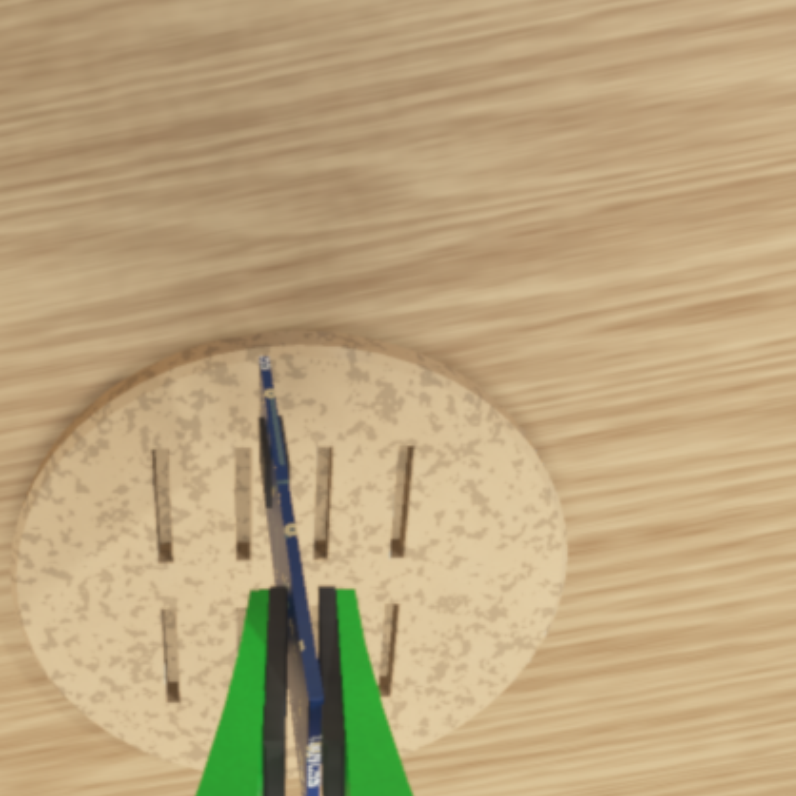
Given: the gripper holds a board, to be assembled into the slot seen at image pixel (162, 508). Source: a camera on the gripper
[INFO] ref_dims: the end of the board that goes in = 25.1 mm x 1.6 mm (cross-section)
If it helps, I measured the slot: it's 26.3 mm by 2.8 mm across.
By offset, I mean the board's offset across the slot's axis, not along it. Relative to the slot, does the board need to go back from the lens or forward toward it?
Back from the lens, 29.8 mm.
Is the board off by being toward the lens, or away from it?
Toward the lens, 29.8 mm.
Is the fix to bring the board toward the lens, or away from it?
Away from the lens, 29.8 mm.
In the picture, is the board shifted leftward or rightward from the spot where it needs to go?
It's shifted rightward.
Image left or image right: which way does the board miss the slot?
Image right
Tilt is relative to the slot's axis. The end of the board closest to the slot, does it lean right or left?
It leans left.
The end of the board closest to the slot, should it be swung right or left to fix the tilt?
It should be swung right.
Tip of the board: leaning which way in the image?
Left
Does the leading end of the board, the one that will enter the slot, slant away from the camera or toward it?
toward
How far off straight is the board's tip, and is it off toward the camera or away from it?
7.5°, toward the camera
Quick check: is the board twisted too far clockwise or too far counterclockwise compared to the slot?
counterclockwise
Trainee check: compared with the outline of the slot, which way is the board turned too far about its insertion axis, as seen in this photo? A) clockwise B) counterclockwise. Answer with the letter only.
B
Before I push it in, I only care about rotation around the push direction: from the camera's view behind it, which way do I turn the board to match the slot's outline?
Clockwise
